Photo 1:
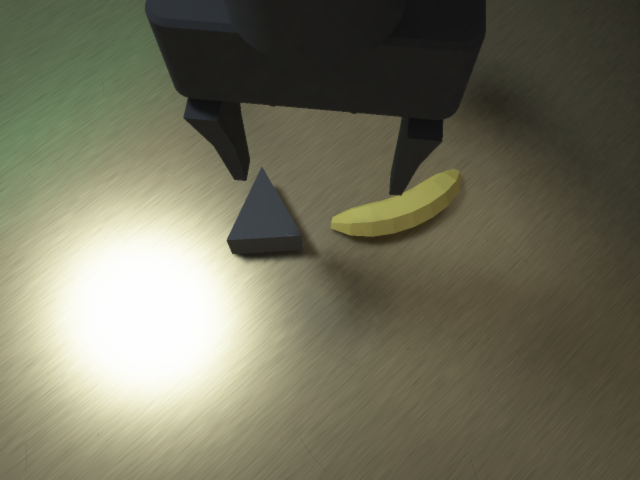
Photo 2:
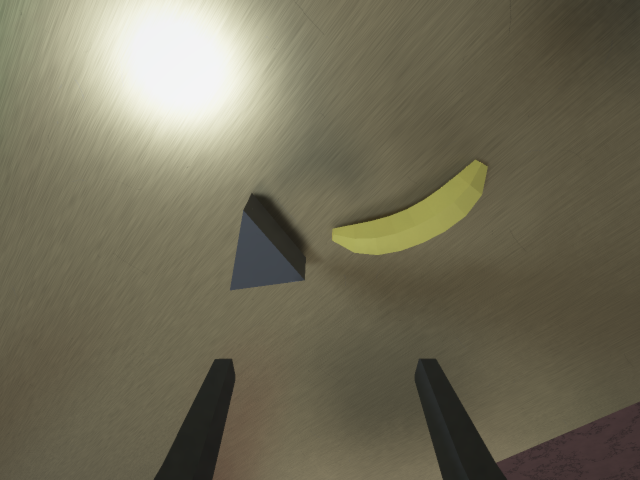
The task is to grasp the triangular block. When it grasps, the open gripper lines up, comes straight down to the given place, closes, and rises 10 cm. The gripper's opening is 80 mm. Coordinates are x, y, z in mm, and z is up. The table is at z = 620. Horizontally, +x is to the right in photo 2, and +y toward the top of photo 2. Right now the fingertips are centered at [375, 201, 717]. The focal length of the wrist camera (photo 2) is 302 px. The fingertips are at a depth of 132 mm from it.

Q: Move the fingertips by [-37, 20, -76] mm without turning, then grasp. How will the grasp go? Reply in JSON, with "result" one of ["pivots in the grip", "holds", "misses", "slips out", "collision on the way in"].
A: {"result": "holds"}

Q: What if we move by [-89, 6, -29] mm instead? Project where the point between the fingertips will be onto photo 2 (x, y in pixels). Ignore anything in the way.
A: [148, 311]

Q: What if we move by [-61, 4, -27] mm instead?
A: [204, 317]

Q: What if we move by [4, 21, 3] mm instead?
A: [335, 339]

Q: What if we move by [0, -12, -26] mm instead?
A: [324, 339]
